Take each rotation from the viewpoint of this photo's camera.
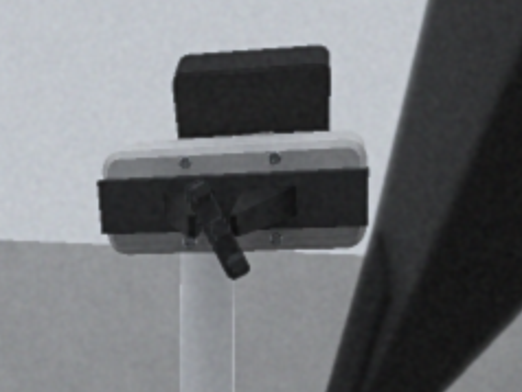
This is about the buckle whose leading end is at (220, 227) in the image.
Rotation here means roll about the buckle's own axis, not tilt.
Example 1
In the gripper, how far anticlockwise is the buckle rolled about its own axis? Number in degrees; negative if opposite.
27.0
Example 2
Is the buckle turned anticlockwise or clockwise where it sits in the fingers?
anticlockwise
